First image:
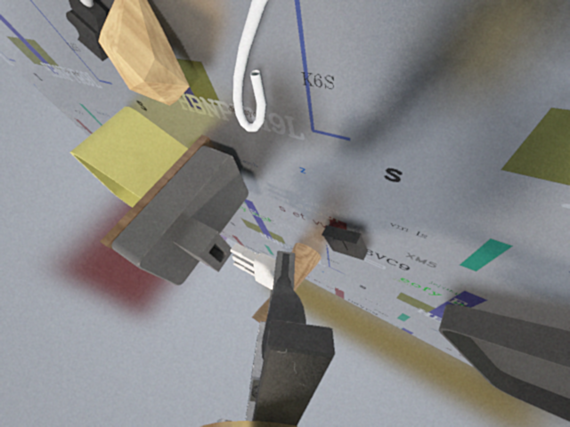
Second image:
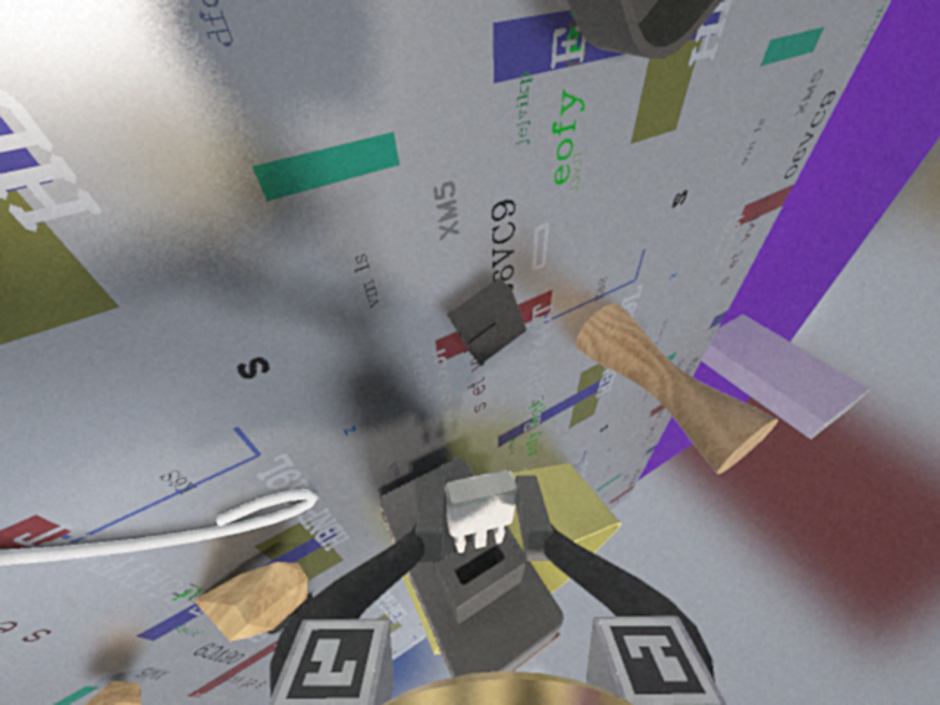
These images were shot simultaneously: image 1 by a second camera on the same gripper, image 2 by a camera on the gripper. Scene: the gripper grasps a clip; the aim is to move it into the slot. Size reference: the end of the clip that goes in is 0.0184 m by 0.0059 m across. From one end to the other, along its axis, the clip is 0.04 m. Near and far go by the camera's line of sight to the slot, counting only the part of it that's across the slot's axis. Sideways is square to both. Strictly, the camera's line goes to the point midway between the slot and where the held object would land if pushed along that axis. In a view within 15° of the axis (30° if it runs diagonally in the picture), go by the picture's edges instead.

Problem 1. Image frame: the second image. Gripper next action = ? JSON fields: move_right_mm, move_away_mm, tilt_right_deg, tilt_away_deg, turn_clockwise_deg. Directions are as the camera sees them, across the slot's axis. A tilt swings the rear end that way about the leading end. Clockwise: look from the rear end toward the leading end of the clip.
{"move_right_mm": 0.9, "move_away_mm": -5.5, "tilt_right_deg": -1, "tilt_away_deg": -2, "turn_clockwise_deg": -17}
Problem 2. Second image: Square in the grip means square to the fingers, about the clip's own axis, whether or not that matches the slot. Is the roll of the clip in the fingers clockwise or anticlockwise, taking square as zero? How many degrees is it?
anticlockwise, 13.0°
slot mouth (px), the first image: (218, 253)
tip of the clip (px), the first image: (235, 254)
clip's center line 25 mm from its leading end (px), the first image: (268, 272)
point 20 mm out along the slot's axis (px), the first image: (243, 268)
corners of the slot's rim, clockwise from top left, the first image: (215, 242), (227, 254), (220, 263), (208, 252)
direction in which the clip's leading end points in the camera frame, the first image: [-0.86, -0.38, 0.33]
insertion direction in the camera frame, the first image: [-0.85, -0.38, 0.36]
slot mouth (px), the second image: (479, 563)
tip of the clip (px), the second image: (478, 539)
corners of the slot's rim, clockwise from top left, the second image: (452, 568), (496, 541), (506, 558), (462, 587)
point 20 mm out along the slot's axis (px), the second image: (480, 543)
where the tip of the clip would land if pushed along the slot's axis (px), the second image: (478, 548)
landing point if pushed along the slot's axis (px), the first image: (224, 247)
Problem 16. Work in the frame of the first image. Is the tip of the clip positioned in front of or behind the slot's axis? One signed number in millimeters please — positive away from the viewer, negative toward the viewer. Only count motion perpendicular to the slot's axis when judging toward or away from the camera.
2.9
